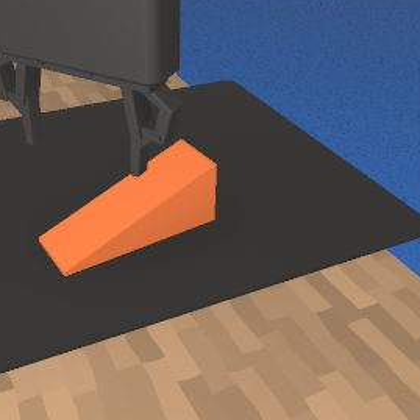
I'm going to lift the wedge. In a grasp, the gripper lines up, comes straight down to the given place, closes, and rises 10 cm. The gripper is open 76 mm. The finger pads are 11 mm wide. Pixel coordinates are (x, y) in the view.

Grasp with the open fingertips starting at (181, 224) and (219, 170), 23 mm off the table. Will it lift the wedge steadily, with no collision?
No.
